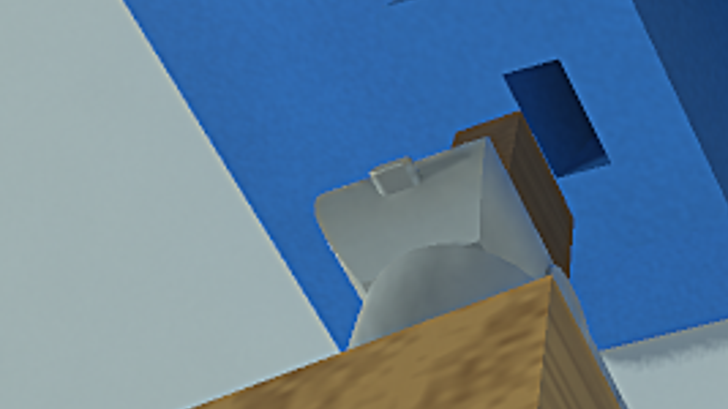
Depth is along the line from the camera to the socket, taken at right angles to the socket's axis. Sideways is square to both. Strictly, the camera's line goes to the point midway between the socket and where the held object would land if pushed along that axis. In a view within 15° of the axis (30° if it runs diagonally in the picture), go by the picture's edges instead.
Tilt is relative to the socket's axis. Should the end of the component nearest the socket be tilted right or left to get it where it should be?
right
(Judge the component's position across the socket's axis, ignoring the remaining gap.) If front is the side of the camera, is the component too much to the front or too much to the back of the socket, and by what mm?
Too much to the front, 1.2 mm.
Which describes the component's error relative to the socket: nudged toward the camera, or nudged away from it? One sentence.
It's nudged toward the camera.
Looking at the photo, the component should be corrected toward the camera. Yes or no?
No
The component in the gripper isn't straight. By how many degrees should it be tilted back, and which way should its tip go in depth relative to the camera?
16°, tip toward the camera
